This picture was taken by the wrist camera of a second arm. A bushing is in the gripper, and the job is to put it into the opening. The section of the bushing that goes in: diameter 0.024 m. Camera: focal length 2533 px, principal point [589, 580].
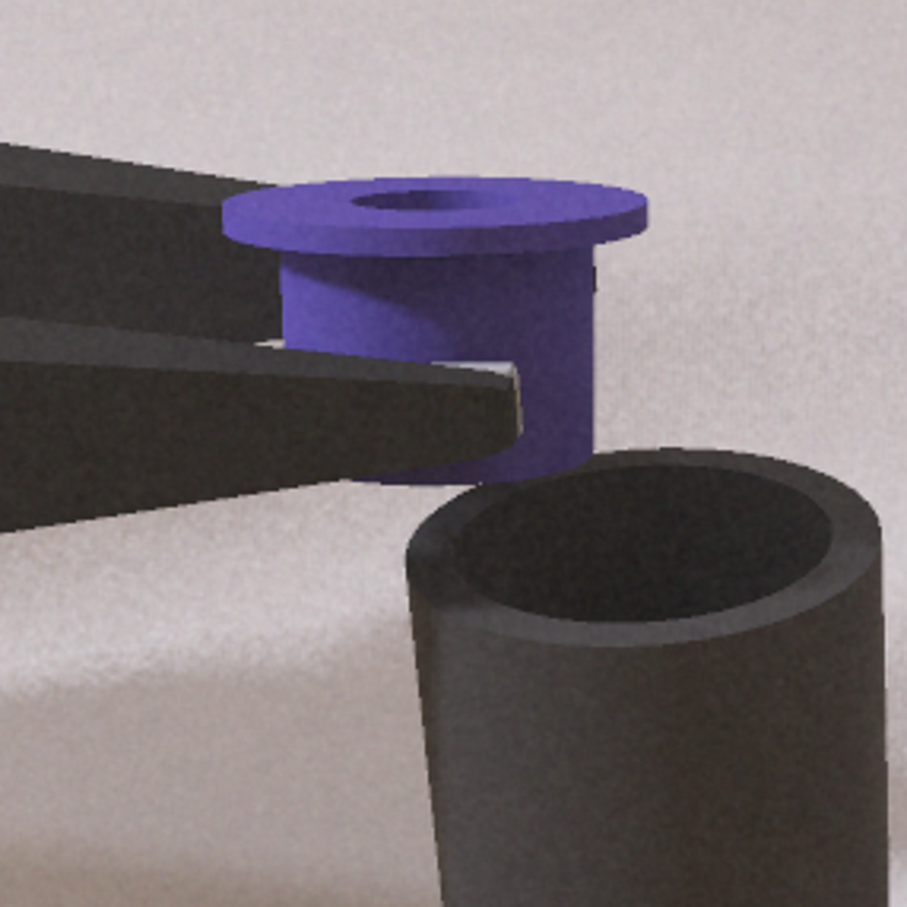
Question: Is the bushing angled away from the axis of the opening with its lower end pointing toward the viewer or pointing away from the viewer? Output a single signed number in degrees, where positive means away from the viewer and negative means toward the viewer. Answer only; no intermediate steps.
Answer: -10
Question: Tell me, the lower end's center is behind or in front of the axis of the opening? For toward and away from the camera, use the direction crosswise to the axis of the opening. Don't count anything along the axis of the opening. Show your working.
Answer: Lower end at [441, 451], opening at [642, 538]
Gap along the axis ≈ 7.1 mm
Pushed straight in, it lands at [449, 534]
Its miss has a component of 20.5 px away from the viewer
Scale that way ≈ 5.17 px/mm
Offset = 20.5 / 5.17 = 4.0 mm
Answer: behind
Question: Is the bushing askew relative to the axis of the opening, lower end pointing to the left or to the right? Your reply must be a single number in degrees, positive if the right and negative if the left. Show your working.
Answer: Lower end at [441, 451]
10 mm back along its center line: [438, 324]
If it were straight, that would be at [428, 330]
The difference has a component of 9.4 px to the right
At about 13.03 px/mm, that's 9.4 / 13.03 = 0.7 mm
Its tail end leans asin(0.7 / 10) = 4° that way, so its lower end points to the left
Answer: -4
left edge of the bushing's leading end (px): [287, 452]
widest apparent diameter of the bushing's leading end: 306 px
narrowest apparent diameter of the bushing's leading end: 66 px
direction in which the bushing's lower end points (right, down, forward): [0.00, 0.96, 0.26]
